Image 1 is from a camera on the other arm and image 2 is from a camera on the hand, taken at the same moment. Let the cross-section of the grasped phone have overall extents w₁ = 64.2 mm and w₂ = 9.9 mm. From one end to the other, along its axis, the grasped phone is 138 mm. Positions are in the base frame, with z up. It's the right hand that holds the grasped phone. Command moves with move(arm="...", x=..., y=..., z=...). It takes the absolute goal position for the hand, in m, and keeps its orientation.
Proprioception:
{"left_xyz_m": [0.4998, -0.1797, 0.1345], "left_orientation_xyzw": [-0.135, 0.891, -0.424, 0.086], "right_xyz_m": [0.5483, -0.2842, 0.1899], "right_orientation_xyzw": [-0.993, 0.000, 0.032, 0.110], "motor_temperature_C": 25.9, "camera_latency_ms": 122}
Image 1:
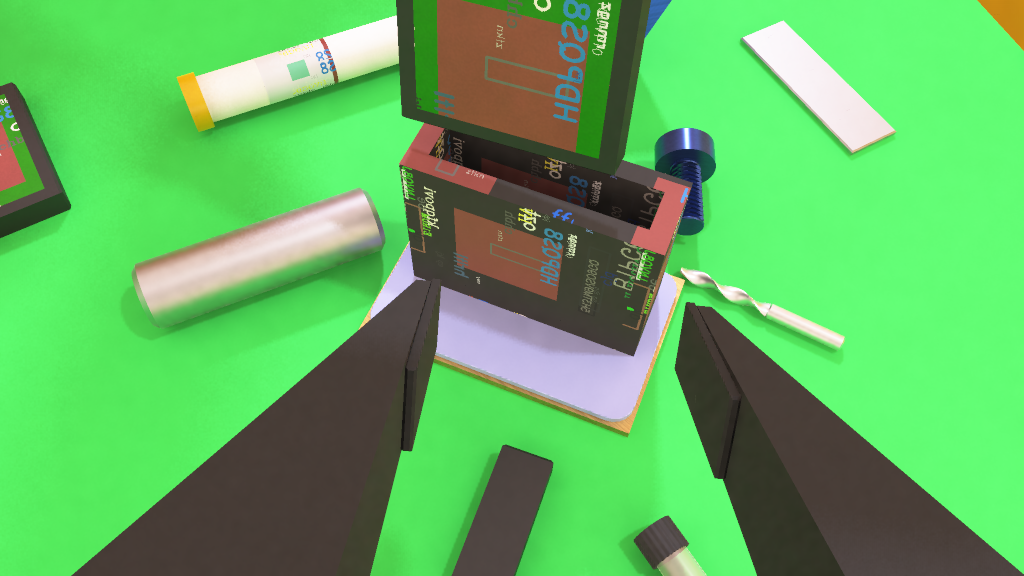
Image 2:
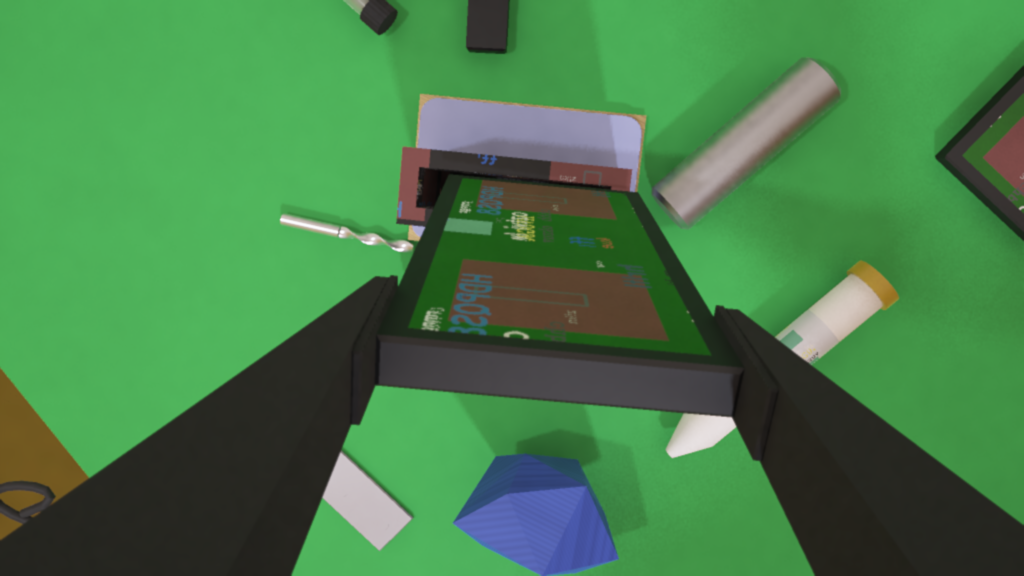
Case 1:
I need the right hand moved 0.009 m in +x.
move(arm="right", x=0.5573, y=-0.2842, z=0.1899)
